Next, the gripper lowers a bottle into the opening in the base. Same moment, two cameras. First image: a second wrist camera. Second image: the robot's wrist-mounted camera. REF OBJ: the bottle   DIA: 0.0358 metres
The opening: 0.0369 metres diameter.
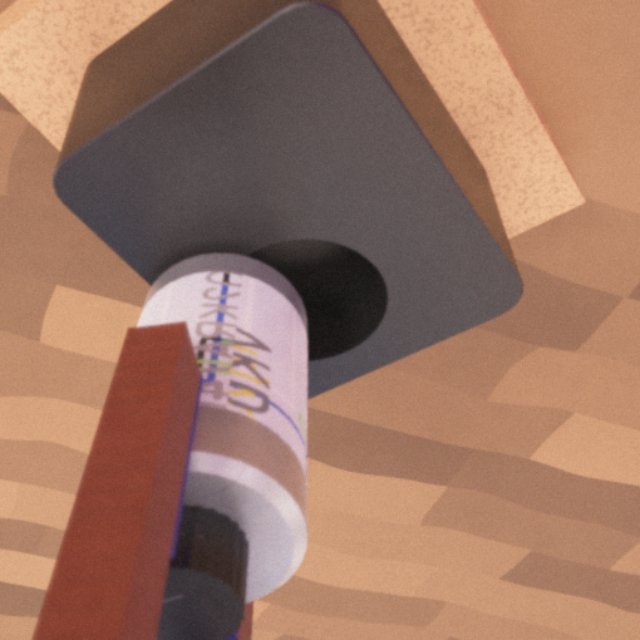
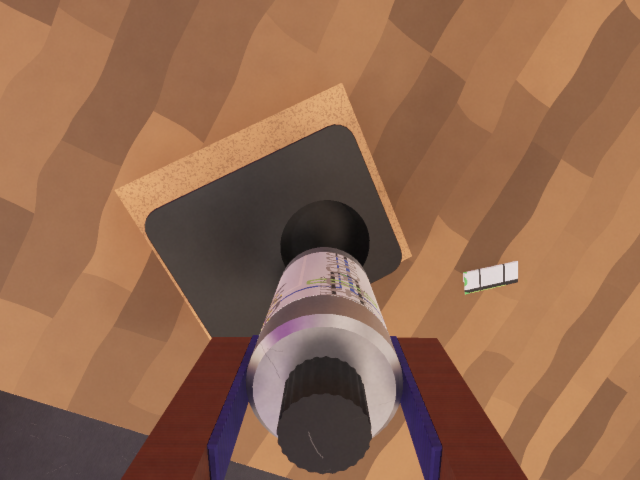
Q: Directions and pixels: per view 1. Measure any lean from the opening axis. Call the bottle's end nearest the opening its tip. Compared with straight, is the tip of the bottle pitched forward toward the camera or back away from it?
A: The tip is pitched back away from the camera.
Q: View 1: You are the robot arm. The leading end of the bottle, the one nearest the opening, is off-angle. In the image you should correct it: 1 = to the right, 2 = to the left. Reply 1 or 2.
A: 2
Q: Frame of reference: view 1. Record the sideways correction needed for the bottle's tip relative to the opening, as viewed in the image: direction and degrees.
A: Left, 2.4°
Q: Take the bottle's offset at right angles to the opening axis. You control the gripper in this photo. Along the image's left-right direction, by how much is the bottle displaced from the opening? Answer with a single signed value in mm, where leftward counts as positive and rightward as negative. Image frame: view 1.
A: +17 mm
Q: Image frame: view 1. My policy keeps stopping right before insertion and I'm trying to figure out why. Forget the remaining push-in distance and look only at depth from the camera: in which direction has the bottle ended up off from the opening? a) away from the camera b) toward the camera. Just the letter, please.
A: a
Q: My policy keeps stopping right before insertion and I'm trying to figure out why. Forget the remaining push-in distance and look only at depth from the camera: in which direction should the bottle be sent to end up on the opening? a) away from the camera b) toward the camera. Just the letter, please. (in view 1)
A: b
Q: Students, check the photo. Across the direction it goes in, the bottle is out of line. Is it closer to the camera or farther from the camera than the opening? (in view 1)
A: Farther
